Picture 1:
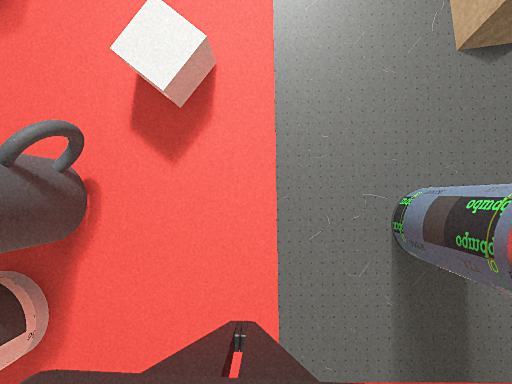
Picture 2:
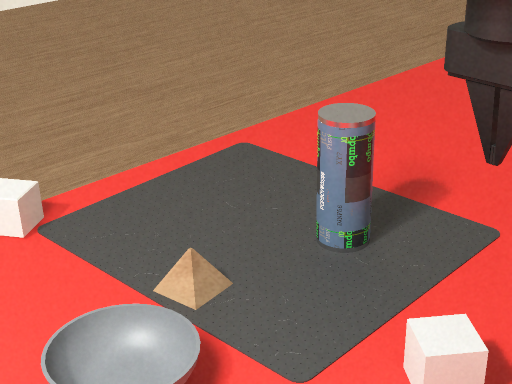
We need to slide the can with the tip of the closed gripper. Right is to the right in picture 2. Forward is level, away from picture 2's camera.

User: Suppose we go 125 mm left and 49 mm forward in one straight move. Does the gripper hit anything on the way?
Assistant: Yes
